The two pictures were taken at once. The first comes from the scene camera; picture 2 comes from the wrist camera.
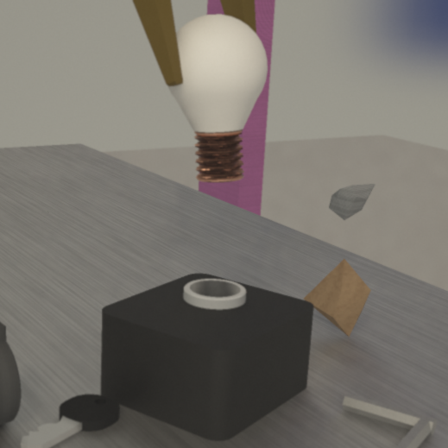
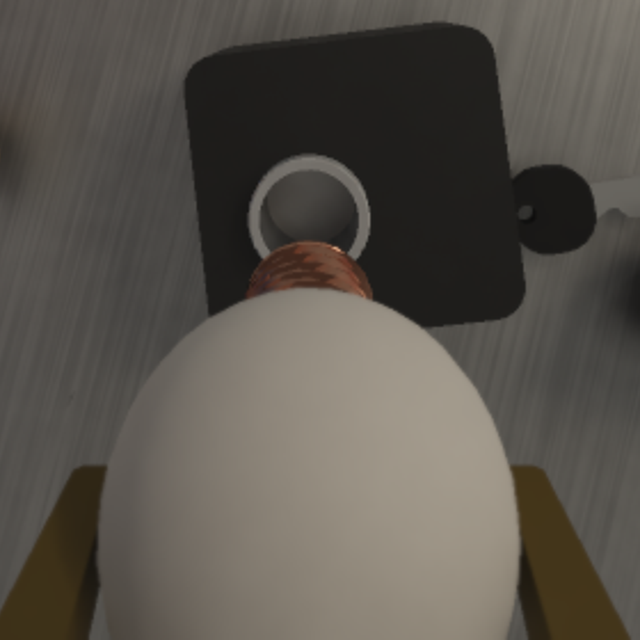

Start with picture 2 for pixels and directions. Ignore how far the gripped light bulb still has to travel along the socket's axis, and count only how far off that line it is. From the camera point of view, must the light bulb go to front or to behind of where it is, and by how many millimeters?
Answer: To behind, 1 mm
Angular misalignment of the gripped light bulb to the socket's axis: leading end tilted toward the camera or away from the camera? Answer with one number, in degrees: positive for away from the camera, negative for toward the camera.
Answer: -5
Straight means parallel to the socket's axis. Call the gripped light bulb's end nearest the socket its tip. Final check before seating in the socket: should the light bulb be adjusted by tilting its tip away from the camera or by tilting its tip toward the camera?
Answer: It should be adjusted by tilting its tip 5° away from the camera.
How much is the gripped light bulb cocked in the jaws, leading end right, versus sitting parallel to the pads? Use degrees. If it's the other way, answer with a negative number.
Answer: 0
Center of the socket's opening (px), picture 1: (215, 288)
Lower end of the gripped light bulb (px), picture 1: (220, 178)
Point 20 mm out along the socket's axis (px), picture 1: (218, 234)
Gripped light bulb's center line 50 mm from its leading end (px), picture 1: (214, 29)
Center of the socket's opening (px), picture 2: (308, 220)
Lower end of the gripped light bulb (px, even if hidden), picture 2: (308, 299)
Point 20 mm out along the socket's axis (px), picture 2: (304, 255)
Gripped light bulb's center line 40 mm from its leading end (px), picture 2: (308, 529)
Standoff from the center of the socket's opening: 0.040 m
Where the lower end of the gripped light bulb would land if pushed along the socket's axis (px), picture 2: (315, 217)
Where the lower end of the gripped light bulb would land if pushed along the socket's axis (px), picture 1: (214, 289)
